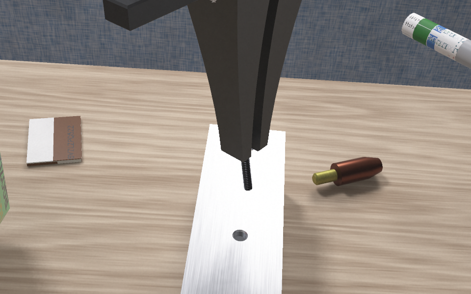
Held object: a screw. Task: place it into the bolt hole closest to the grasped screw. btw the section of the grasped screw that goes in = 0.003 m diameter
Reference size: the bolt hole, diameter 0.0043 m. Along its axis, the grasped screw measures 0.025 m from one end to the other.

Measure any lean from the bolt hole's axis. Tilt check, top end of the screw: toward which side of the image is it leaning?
Left
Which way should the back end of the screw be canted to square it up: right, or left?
It should be canted right.
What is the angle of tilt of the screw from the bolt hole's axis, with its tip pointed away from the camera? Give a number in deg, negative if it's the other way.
-2
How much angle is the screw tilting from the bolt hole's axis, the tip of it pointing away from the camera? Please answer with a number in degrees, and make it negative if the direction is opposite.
-2
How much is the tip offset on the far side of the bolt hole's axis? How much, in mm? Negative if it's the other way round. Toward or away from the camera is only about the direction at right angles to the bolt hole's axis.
11.8
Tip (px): (248, 188)
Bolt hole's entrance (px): (240, 235)
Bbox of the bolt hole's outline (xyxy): [233, 230, 246, 240]
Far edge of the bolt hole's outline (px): (240, 230)
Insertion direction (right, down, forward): [-0.07, 0.76, 0.65]
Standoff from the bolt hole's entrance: 11.0 mm
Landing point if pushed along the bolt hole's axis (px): (245, 210)
